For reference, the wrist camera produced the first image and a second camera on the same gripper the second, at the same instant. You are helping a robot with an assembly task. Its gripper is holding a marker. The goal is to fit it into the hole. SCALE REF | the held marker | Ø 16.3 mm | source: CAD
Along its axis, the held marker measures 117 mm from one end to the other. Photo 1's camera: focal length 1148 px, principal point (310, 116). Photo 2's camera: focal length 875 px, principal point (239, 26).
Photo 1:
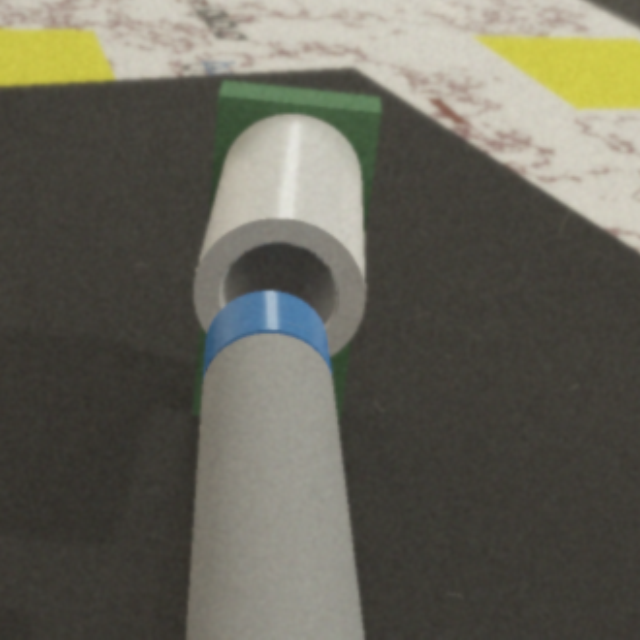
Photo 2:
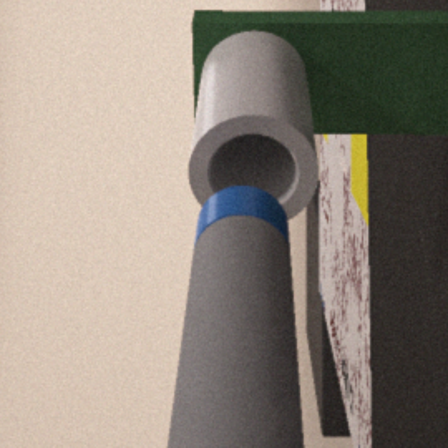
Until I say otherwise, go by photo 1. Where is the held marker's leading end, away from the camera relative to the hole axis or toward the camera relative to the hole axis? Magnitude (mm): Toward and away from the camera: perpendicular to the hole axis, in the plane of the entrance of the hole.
Toward, 1.8 mm

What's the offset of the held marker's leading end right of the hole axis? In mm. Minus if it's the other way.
-1.1

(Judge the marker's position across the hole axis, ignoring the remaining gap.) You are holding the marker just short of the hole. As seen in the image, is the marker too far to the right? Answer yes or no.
No
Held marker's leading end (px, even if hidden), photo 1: (266, 341)
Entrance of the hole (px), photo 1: (279, 296)
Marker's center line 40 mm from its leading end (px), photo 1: (272, 548)
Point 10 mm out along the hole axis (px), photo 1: (275, 330)
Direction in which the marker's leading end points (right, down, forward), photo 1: [-0.05, -0.34, 0.94]
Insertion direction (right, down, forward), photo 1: [0.03, -0.34, 0.94]
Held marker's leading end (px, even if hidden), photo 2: (242, 224)
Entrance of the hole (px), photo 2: (253, 173)
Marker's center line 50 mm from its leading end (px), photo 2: (236, 425)
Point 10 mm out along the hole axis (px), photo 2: (253, 201)
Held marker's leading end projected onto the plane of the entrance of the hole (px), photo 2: (244, 178)
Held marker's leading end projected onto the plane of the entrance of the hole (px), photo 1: (273, 284)

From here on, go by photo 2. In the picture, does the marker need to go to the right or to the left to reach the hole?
It needs to go to the right.

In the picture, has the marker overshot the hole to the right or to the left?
It has overshot to the left.

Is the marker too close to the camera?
No.

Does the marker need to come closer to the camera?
Yes.
